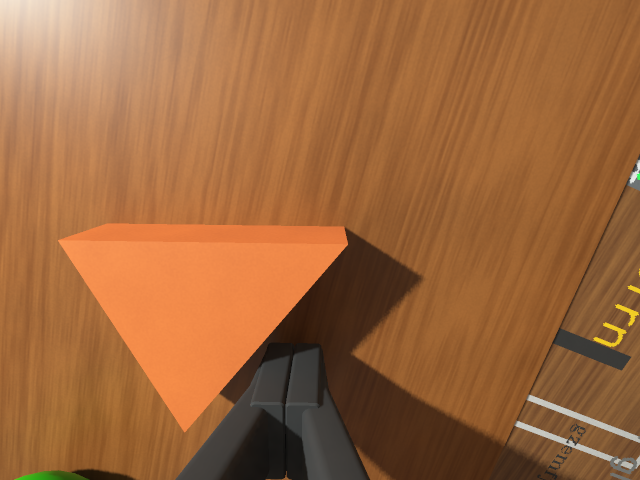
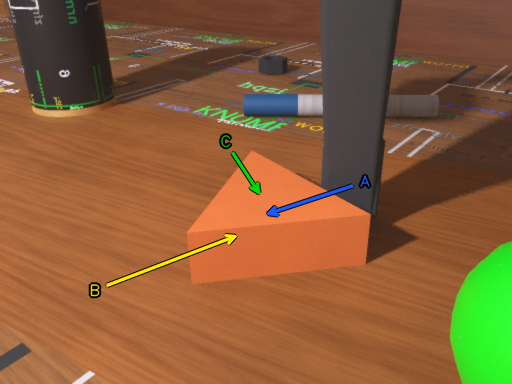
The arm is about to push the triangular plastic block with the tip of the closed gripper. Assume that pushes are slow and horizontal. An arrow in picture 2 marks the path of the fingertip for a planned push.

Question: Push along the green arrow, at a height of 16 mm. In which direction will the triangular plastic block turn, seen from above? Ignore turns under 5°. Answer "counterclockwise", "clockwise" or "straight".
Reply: clockwise

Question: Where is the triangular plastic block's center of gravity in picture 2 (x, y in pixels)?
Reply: (269, 218)
